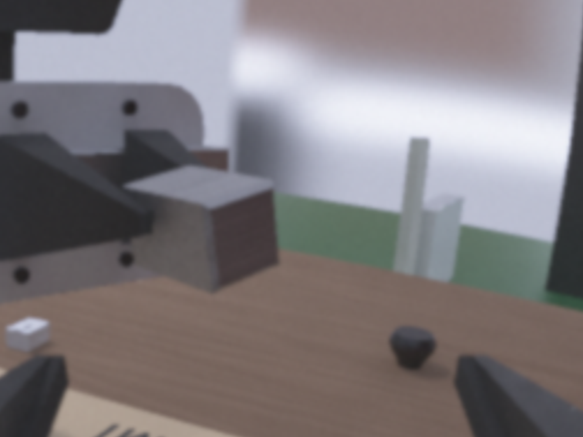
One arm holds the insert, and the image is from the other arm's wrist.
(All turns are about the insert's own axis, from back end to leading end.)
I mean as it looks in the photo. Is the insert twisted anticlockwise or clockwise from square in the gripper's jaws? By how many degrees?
11.5 degrees anticlockwise

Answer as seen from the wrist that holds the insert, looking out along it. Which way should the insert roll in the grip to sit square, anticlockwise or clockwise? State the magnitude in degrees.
11.5 degrees anticlockwise
